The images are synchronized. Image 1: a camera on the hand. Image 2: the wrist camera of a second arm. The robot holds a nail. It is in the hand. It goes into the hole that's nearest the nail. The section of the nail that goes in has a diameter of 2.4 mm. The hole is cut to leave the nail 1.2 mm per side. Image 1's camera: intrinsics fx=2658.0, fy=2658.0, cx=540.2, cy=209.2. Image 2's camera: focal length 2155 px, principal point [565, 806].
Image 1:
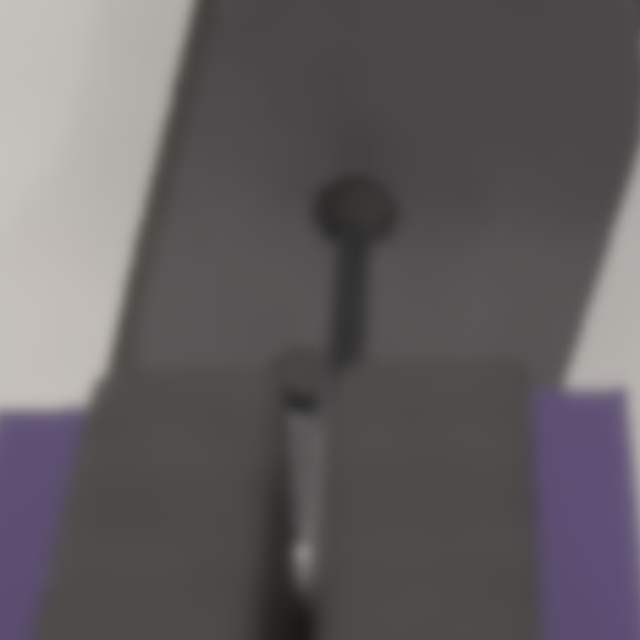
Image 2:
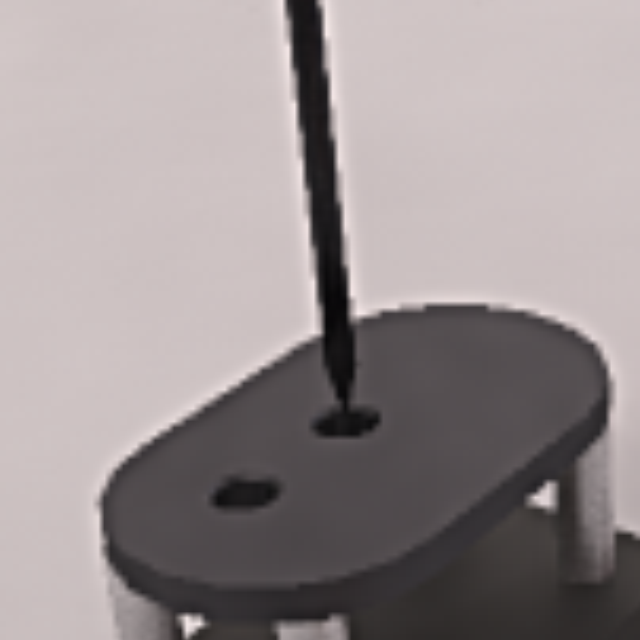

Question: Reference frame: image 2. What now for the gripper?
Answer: It's lined up and straight, so guide it straight in.
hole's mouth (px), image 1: [355, 216]
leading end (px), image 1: [355, 222]
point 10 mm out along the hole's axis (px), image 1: [348, 286]
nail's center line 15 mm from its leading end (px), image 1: [347, 331]
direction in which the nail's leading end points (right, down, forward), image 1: [-0.03, -0.41, 0.91]
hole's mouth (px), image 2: [345, 421]
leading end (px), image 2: [345, 410]
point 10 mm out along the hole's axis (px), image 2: [332, 302]
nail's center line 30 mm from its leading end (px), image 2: [305, 21]
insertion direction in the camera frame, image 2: [0.03, 0.78, 0.62]
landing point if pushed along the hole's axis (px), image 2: [346, 421]
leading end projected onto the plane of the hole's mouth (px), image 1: [356, 216]
